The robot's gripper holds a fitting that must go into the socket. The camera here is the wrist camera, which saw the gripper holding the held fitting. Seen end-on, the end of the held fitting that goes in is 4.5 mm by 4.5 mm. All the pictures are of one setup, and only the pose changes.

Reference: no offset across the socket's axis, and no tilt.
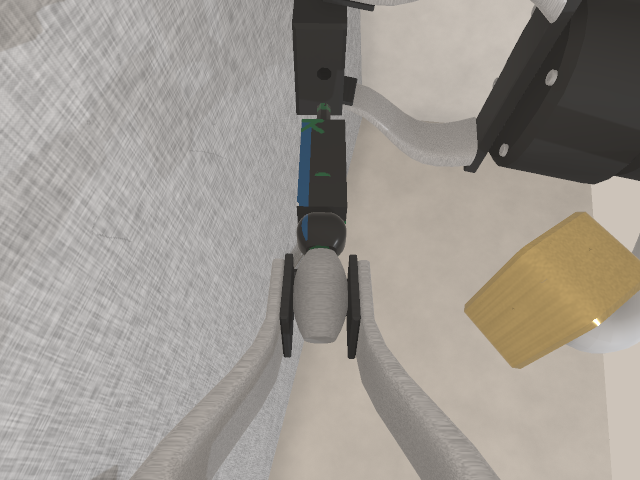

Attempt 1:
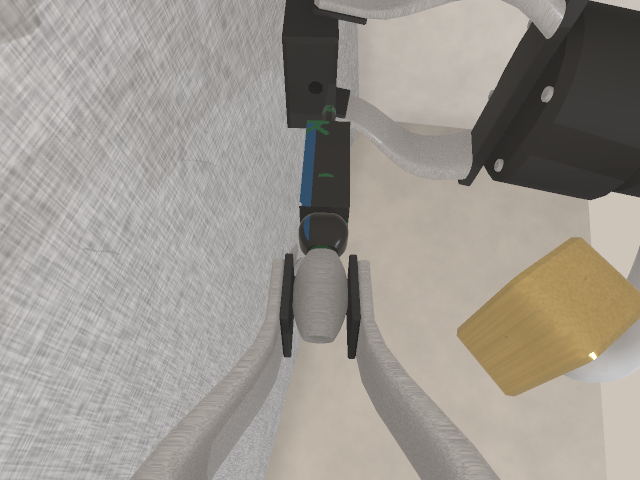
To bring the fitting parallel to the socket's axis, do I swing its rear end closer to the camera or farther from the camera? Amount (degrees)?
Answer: 1° farther
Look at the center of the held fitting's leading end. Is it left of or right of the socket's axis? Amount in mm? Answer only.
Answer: 5 mm right
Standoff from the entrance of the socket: 12 mm

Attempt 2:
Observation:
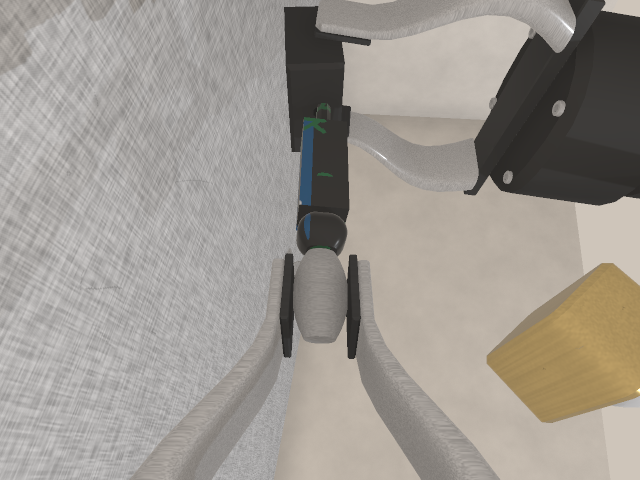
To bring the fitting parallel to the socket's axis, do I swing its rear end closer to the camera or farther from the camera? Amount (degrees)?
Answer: 1° farther
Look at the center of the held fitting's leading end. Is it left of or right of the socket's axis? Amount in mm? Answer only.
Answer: 1 mm right
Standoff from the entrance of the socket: 0 mm

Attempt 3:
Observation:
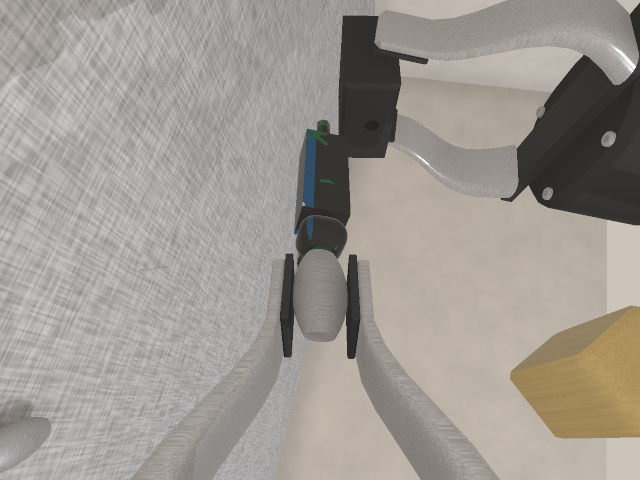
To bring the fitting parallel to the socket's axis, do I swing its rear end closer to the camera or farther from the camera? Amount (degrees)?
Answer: 13° farther
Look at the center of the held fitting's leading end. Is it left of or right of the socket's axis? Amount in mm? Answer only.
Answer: 17 mm left
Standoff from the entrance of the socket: 1 mm

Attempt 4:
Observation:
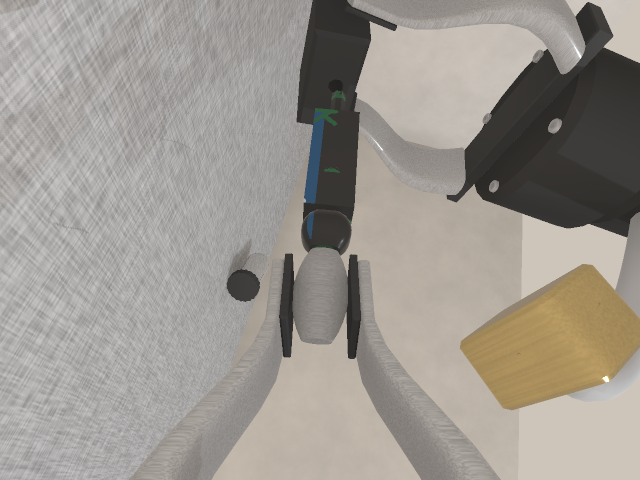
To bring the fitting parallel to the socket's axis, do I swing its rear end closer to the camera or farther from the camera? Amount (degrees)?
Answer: 4° closer
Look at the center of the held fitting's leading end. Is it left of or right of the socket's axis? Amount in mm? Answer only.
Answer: 1 mm right
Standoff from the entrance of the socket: 10 mm

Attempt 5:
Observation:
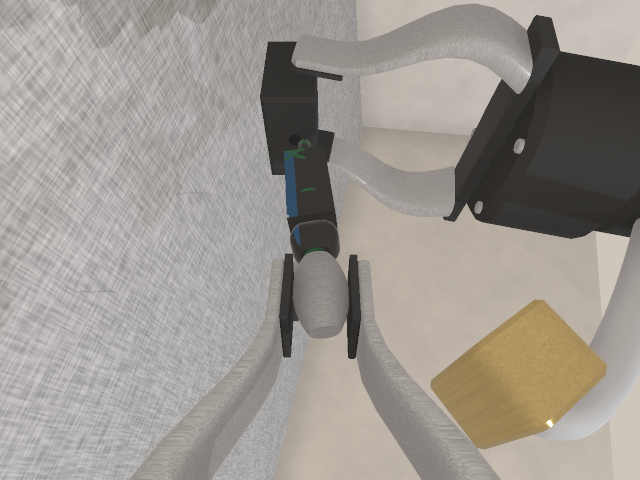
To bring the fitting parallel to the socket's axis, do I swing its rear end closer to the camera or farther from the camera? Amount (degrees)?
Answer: 13° farther
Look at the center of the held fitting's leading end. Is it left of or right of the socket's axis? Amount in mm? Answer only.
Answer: 3 mm right
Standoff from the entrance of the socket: 2 mm

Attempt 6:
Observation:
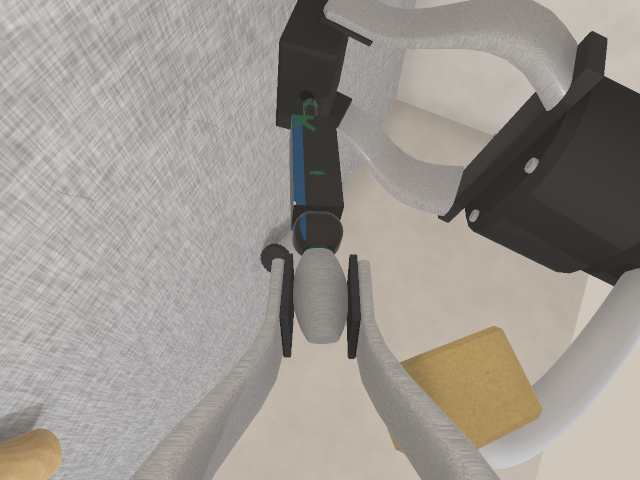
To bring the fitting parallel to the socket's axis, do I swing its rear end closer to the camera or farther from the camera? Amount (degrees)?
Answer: 8° farther
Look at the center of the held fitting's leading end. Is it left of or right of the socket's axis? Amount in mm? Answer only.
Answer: 2 mm right
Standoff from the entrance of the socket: 5 mm

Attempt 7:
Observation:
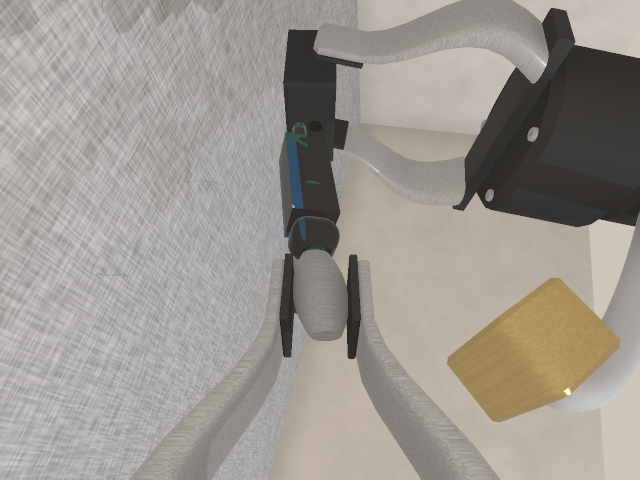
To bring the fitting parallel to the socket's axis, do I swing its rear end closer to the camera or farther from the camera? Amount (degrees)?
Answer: 7° farther
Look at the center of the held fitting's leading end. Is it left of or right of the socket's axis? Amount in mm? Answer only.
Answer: 6 mm left
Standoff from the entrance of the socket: 9 mm
